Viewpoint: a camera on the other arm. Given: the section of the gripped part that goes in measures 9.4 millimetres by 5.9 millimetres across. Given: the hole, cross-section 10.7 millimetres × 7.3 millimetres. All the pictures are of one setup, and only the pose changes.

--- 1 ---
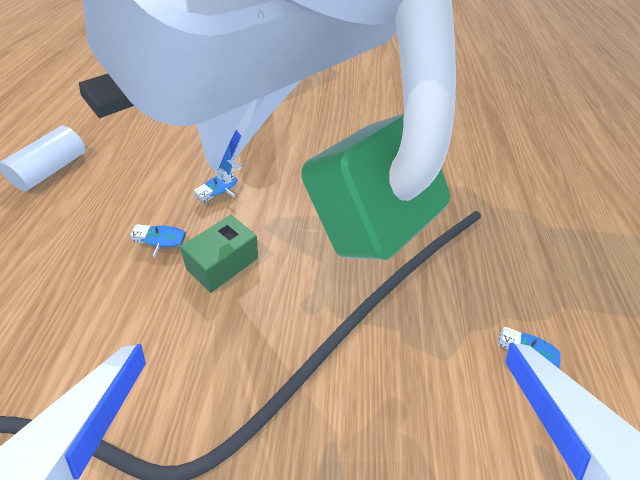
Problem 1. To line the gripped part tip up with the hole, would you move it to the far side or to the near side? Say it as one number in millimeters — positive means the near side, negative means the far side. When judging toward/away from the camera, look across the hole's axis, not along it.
12.9

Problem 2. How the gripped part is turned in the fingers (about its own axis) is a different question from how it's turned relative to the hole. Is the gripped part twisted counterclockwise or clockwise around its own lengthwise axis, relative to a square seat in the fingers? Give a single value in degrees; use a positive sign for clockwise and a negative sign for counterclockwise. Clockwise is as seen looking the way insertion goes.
5

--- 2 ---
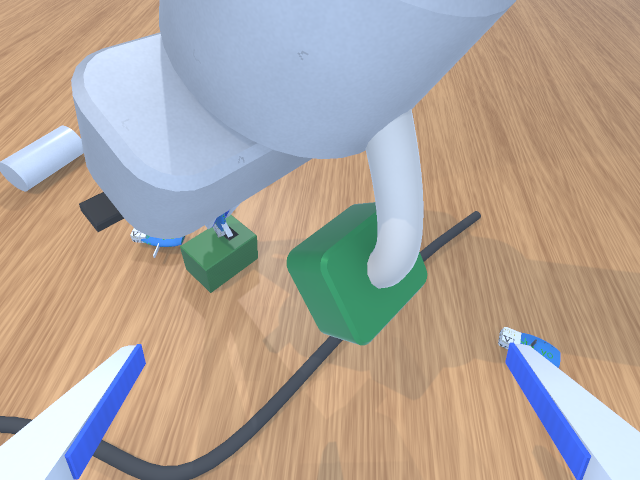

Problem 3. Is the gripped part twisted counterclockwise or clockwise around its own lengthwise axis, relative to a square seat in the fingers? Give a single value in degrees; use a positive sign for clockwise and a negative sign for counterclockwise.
15

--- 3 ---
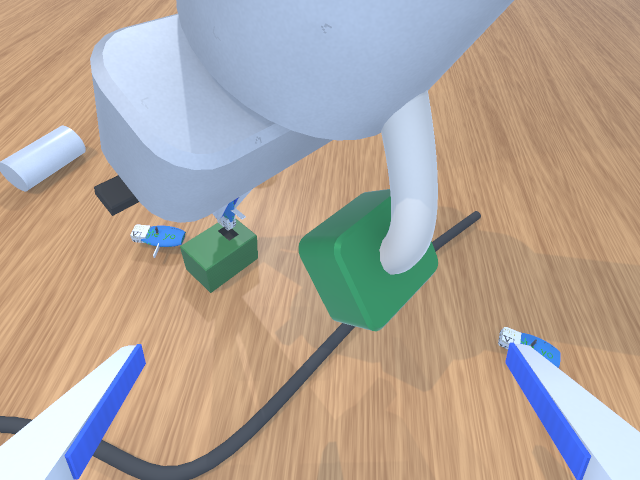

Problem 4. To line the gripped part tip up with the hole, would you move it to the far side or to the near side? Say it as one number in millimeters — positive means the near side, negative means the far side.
0.6

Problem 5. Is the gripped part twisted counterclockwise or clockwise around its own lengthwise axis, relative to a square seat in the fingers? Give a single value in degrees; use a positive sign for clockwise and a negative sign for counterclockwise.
0

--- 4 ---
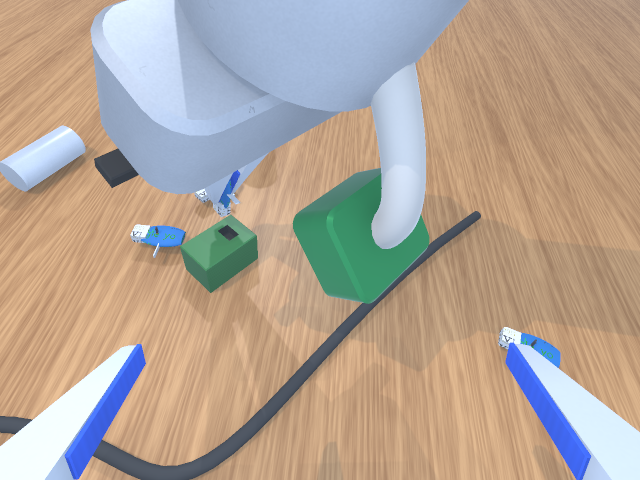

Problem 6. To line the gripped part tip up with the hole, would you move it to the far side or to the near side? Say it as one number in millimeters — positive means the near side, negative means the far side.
8.9

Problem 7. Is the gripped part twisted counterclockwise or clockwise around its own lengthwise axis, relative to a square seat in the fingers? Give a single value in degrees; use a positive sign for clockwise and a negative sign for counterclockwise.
9

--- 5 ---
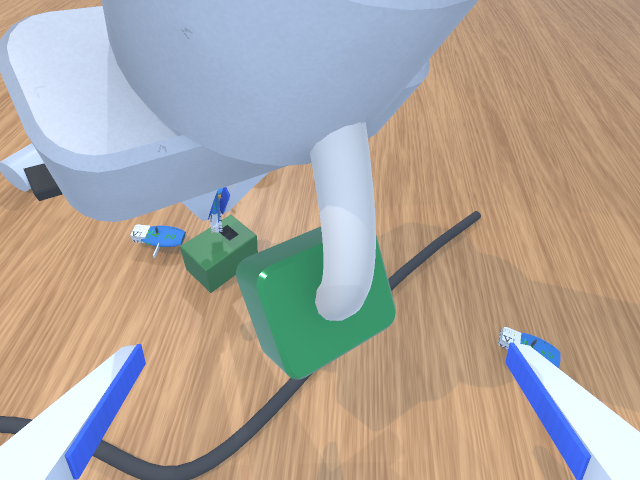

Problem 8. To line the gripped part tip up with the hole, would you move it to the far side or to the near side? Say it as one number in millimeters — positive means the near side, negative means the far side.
-2.5

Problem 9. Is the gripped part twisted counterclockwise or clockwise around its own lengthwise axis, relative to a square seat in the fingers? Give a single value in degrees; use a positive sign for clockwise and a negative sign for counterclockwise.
22

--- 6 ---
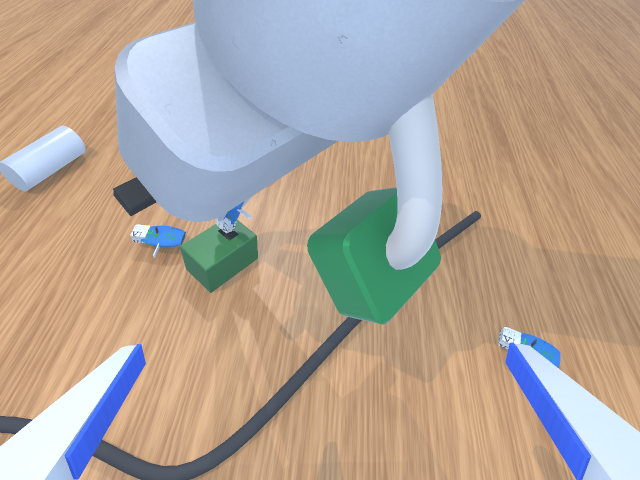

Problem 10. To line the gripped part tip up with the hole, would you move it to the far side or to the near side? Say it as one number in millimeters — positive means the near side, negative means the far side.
0.6

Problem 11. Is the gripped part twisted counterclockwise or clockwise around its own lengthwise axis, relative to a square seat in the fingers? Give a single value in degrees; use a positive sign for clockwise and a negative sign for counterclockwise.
0

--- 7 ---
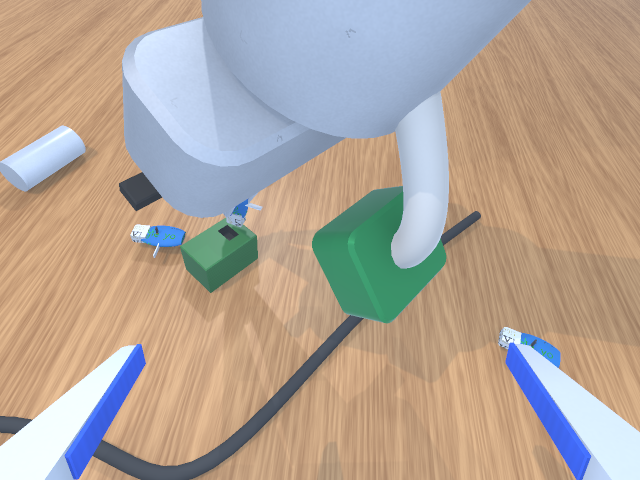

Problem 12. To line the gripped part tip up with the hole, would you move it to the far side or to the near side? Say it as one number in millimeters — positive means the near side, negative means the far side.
3.8

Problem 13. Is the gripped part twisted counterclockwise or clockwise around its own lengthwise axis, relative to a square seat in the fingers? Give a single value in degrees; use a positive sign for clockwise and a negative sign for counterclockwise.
-23

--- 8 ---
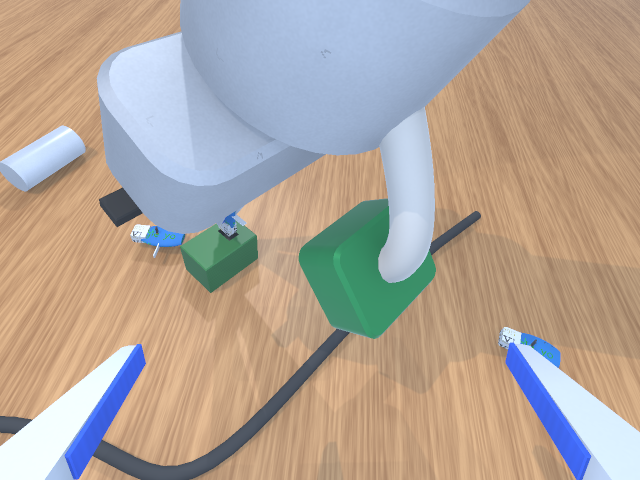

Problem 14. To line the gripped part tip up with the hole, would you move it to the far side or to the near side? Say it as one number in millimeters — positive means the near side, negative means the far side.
0.0

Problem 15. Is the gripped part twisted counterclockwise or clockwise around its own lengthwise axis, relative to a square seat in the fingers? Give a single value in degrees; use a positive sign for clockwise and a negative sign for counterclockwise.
0
